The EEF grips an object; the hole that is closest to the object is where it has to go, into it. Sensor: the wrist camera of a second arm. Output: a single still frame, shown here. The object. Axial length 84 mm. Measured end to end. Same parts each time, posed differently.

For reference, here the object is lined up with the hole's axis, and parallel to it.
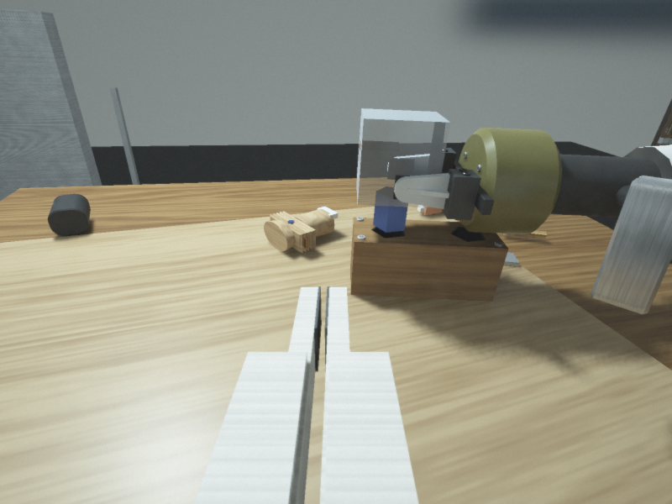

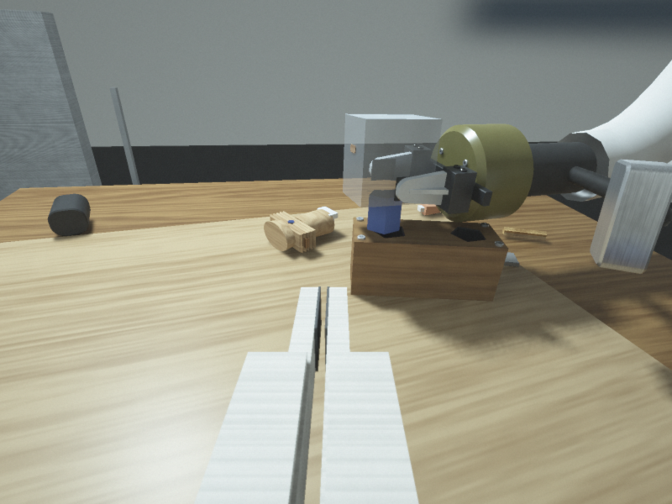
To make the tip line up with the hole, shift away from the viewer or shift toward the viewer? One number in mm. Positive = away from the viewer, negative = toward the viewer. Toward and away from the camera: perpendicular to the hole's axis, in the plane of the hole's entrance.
1.6

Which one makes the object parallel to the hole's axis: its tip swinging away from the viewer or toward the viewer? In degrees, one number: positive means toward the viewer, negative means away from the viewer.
-5

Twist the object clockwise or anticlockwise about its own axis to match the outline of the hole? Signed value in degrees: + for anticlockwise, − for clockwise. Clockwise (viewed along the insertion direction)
-18

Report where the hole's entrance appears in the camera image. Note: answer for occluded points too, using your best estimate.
[389, 230]

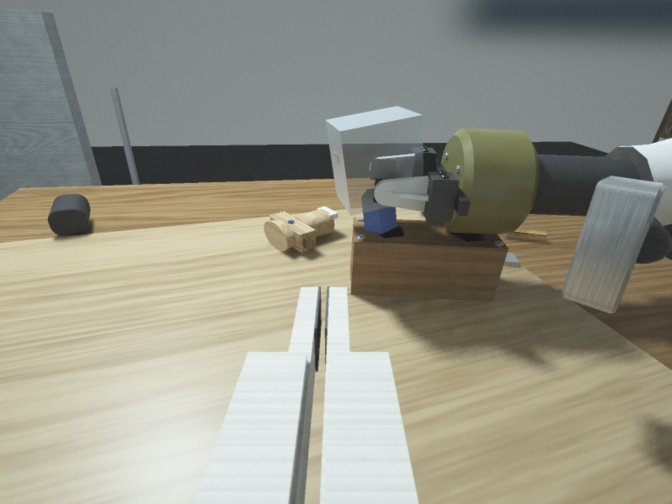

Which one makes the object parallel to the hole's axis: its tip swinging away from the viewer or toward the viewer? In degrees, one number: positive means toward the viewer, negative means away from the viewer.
3

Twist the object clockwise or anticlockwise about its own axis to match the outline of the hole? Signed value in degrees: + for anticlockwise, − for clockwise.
-15

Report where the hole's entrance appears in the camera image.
[389, 230]

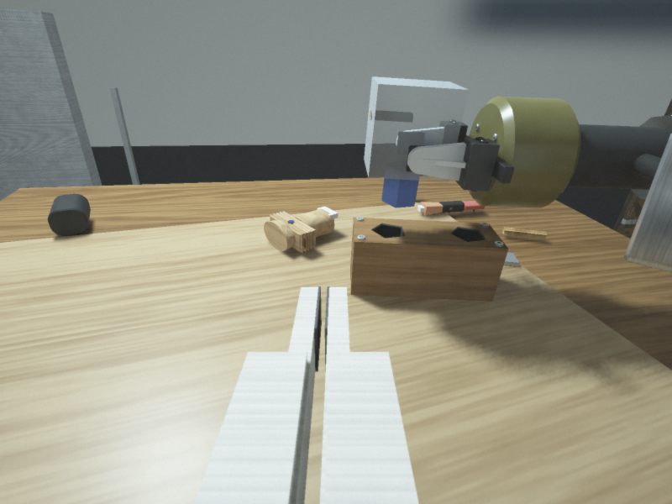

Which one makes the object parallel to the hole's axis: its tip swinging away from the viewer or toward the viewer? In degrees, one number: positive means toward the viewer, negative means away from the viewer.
1

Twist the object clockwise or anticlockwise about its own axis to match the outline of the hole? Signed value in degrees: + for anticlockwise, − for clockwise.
-2

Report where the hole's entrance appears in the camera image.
[389, 230]

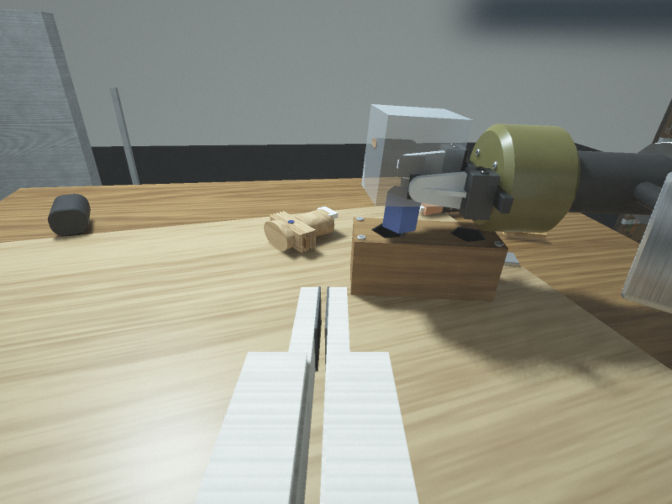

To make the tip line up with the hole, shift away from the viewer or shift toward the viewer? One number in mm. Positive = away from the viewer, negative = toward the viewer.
7.5

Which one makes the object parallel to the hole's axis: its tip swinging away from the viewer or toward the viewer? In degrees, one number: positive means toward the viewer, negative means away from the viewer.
-1

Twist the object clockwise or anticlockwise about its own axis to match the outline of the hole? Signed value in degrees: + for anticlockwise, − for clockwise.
-11

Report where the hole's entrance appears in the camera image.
[389, 230]

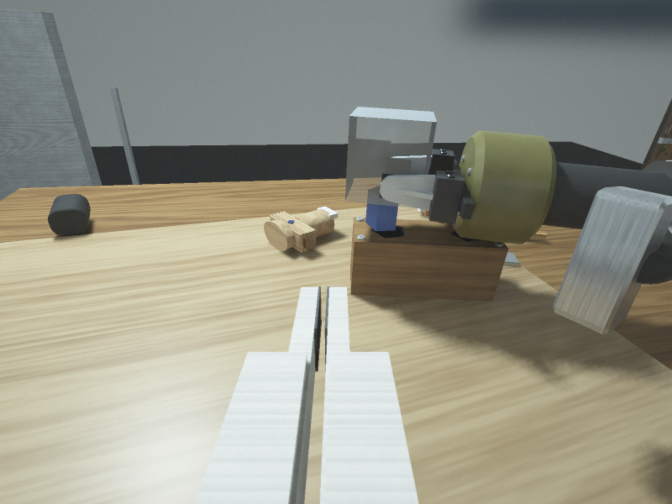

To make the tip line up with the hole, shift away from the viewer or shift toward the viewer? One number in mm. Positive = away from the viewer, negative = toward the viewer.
1.1

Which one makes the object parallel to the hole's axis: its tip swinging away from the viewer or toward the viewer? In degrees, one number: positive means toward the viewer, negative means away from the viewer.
0

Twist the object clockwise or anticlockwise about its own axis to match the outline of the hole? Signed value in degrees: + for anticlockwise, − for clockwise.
9

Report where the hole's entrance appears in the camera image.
[389, 230]

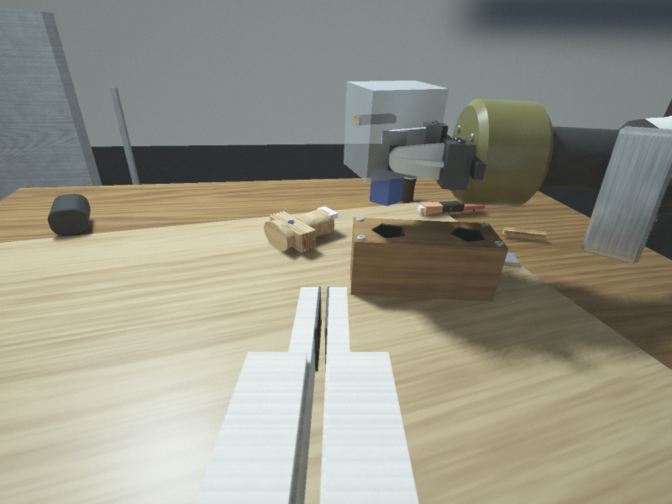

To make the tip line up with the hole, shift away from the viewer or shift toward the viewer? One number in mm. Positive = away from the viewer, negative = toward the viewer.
-9.8

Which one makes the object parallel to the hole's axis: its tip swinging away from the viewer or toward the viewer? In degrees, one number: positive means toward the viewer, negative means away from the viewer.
2

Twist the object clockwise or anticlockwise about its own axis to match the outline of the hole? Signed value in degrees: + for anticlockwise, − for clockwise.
-22

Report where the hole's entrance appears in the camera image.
[389, 230]

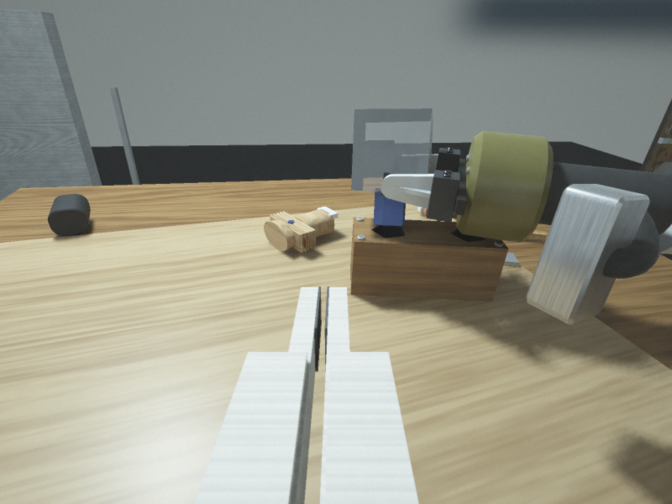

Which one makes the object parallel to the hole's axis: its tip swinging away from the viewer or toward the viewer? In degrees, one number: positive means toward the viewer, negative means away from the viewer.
-22

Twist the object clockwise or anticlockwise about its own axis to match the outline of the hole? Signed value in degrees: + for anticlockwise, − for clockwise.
15

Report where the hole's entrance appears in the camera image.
[389, 230]
